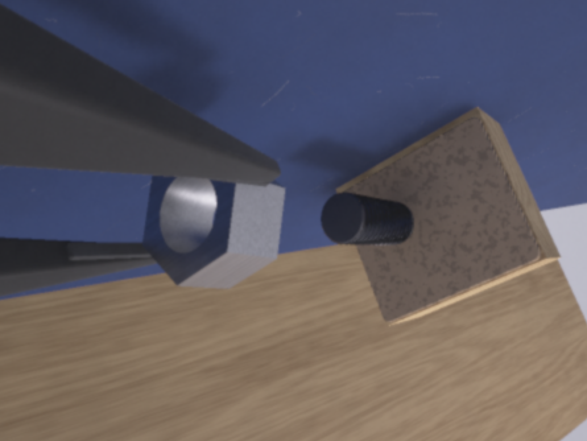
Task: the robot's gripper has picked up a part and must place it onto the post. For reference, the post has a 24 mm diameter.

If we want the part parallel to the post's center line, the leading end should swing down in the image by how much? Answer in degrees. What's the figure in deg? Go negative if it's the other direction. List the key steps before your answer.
Leading end at (238, 221)
20 mm back along its center line: (188, 211)
If it were straight, that would be at (190, 218)
The difference has a component of 6.8 px up in the image
At about 3.35 px/mm, that's 6.8 / 3.35 = 2.0 mm
Its rear end leans asin(2.0 / 20) = 6° that way, so its leading end points down in the image
=> -6
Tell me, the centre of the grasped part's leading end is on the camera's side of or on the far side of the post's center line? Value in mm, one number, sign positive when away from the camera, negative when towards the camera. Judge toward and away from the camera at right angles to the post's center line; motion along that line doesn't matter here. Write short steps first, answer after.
Leading end at (238, 221), post at (341, 218)
Gap along the axis ≈ 66.4 mm
Pushed straight on, it lands at (345, 228)
Its miss has a component of 4.6 px towards the camera
Scale that way ≈ 1.9 px/mm
Offset = 4.6 / 1.9 = 2.4 mm
=> -2.4
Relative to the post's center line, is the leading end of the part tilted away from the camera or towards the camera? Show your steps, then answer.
If it were straight, the part would be seen about 44° from end-on
It's seen about 47° from end-on
Its rear end leans 47 - 44 = 3° away from the camera, so its leading end points towards the camera
=> Towards
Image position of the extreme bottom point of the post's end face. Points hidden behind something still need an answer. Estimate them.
(339, 242)
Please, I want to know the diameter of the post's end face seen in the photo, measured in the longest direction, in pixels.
49 px
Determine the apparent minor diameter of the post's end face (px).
41 px
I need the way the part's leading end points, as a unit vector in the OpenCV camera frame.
[0.50, 0.13, 0.85]
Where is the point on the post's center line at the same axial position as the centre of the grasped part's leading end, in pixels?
(233, 207)
